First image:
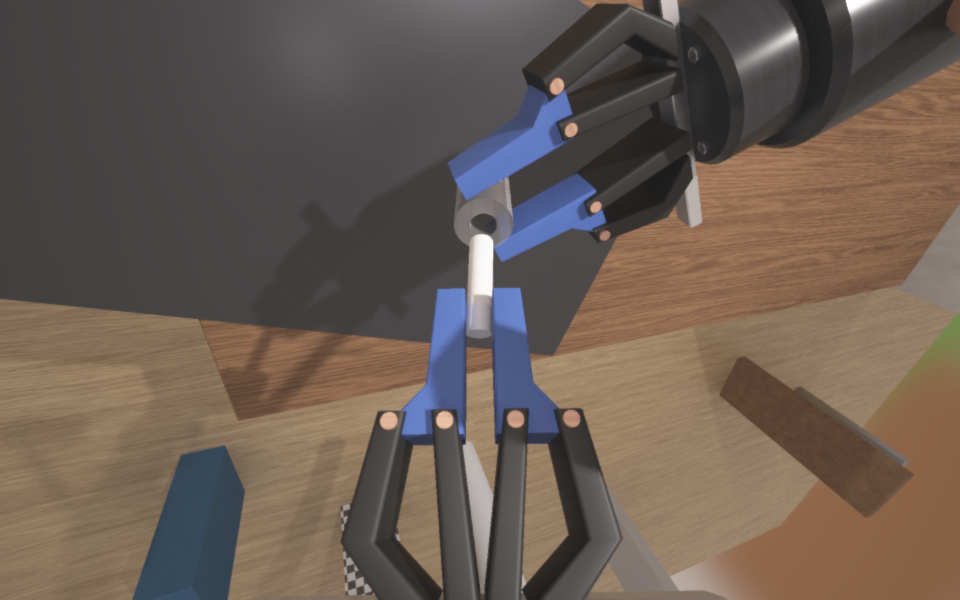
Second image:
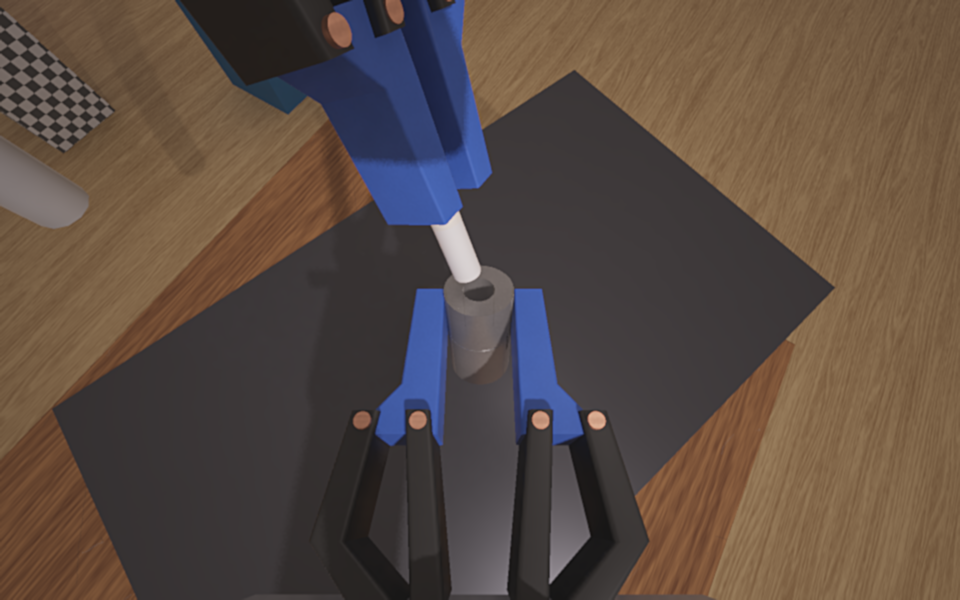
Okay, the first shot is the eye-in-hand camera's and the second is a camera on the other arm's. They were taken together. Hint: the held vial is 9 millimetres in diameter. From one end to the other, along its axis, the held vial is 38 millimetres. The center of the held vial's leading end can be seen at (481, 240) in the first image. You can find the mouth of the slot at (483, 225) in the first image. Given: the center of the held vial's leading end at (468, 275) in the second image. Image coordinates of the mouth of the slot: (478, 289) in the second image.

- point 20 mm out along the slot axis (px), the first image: (483, 257)
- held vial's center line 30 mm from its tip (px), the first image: (479, 311)
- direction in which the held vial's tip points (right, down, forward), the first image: [0.03, -0.91, 0.42]
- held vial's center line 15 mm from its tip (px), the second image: (451, 235)
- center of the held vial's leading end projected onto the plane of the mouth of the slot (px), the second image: (468, 284)
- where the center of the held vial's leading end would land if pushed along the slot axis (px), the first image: (481, 234)
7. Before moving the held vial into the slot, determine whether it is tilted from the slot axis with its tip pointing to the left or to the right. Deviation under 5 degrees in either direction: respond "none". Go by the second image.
right
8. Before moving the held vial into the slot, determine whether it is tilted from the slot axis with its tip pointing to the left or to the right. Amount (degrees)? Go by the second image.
right, 17 degrees
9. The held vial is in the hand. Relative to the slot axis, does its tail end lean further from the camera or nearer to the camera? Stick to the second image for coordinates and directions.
further
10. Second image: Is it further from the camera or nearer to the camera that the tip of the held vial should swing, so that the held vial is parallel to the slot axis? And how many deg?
further, 12 degrees
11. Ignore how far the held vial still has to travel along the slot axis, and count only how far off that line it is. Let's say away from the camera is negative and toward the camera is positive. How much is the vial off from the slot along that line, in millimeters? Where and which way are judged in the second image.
-2.6 mm
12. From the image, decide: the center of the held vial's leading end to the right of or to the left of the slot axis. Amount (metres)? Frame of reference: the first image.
left, 0.0009 m
